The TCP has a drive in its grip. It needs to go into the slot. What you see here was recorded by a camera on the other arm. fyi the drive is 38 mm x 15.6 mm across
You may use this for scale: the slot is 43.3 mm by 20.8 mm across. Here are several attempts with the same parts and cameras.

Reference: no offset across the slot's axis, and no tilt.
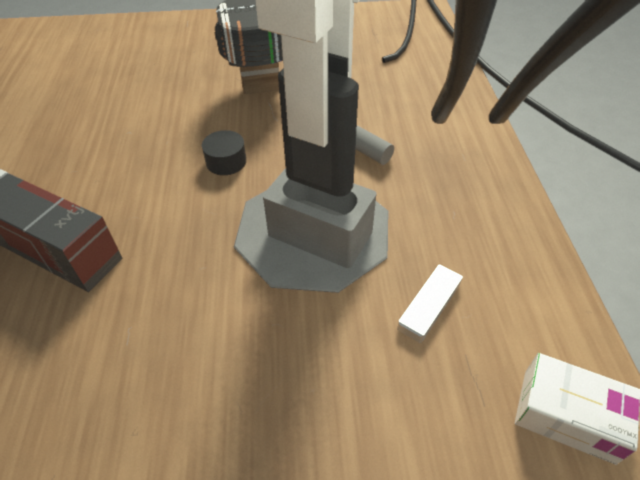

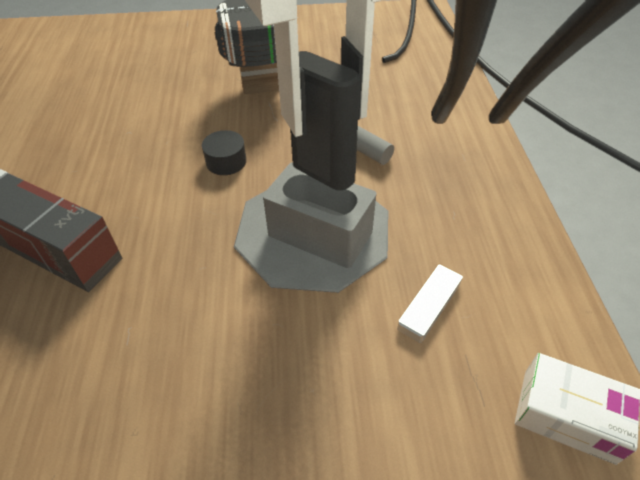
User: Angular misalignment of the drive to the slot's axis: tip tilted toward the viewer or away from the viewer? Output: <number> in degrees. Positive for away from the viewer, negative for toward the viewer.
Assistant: -2

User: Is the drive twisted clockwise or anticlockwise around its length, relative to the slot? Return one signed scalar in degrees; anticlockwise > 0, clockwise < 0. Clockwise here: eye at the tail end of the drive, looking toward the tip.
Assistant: -12

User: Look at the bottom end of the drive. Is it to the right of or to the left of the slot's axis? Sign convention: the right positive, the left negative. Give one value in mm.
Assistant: +2

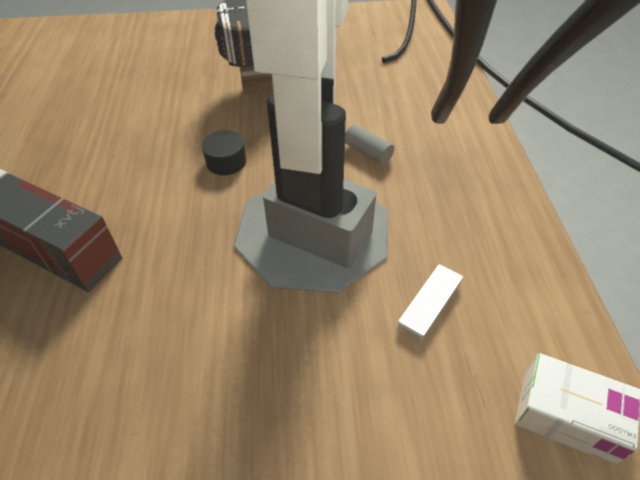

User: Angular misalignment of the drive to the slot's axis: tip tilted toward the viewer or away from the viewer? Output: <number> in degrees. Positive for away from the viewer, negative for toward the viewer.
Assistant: 0

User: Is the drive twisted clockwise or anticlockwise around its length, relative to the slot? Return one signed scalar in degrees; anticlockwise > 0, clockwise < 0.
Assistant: 0

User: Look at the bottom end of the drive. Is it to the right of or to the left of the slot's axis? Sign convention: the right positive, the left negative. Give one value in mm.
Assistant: -6

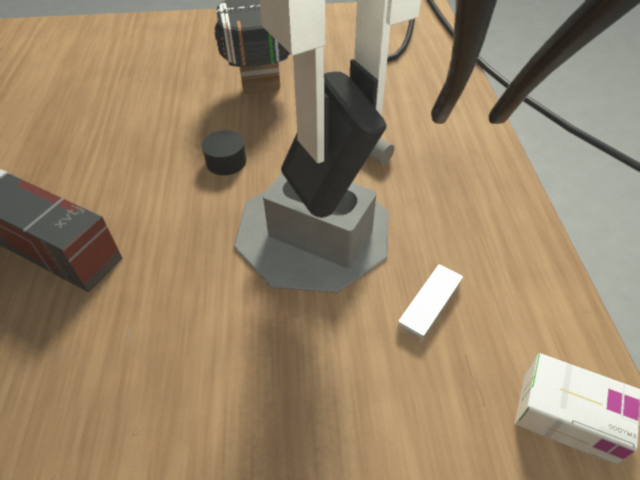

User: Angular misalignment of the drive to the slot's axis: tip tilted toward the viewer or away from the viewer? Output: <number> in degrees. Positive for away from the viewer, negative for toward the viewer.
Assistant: +4

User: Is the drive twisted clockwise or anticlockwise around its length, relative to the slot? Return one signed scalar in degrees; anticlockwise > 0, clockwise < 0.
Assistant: -26

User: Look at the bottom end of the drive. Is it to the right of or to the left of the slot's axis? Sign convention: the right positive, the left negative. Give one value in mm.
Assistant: -7

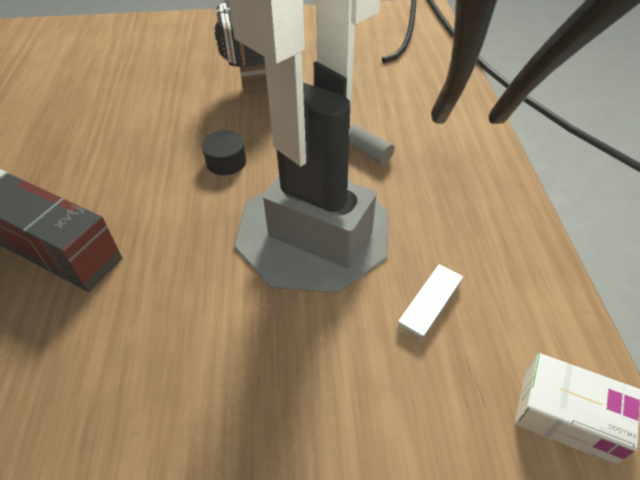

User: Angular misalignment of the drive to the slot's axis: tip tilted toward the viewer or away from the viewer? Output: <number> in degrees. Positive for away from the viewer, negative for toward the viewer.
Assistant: +1

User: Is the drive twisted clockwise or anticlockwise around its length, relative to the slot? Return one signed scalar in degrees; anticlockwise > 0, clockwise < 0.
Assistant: -3

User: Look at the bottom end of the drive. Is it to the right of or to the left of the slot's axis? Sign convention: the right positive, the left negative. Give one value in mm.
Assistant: -3

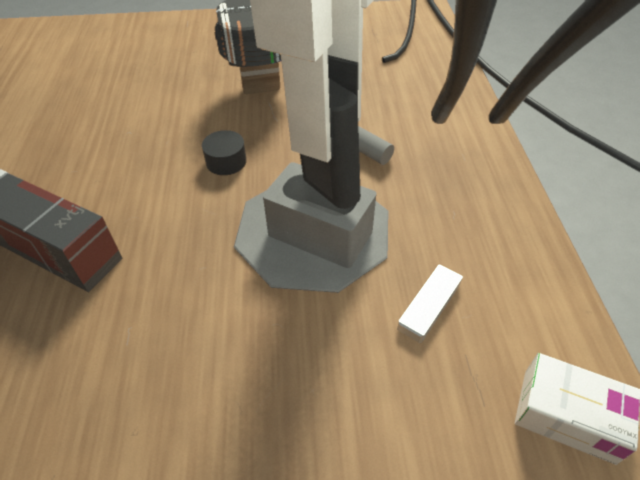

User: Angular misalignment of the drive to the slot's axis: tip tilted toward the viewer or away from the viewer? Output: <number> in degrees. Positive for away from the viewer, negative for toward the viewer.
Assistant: 0

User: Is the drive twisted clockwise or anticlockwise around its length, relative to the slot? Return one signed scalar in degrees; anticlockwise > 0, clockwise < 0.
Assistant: -23

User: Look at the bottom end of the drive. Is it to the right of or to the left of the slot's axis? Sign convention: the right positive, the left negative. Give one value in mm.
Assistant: +6

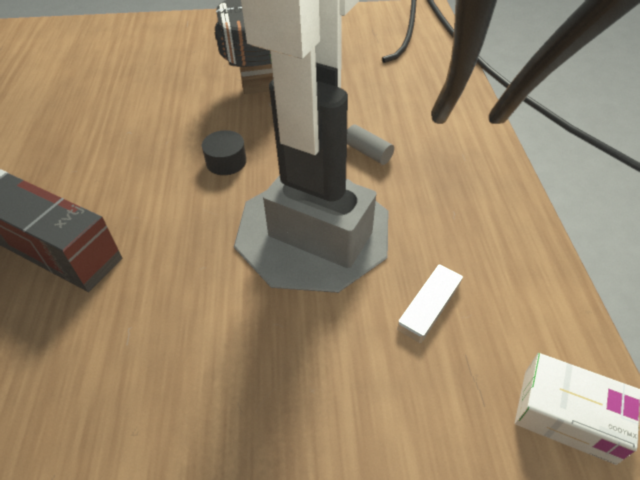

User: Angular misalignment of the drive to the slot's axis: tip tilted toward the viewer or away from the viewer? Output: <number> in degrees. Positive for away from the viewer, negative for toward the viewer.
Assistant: +1

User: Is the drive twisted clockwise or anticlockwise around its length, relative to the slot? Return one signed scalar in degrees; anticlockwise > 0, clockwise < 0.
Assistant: 0

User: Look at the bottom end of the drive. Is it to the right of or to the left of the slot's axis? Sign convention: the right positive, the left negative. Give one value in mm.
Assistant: -4

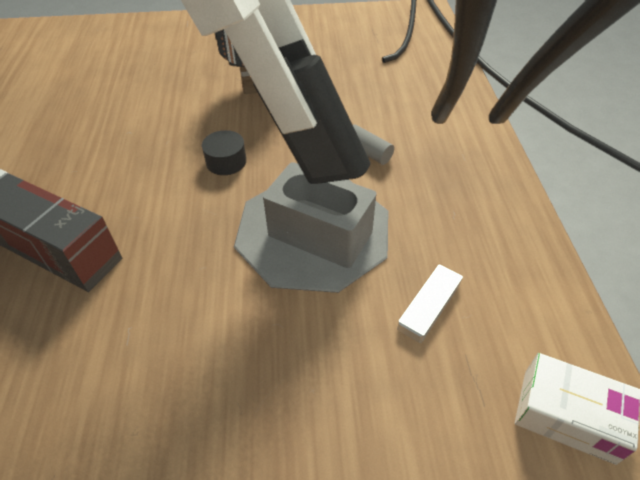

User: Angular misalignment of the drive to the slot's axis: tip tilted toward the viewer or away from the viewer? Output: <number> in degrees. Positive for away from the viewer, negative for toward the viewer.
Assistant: -13

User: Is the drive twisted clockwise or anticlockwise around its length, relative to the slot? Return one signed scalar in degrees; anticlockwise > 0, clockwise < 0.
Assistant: +4

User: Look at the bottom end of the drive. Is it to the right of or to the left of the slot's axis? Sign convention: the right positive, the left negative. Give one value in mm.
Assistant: +11
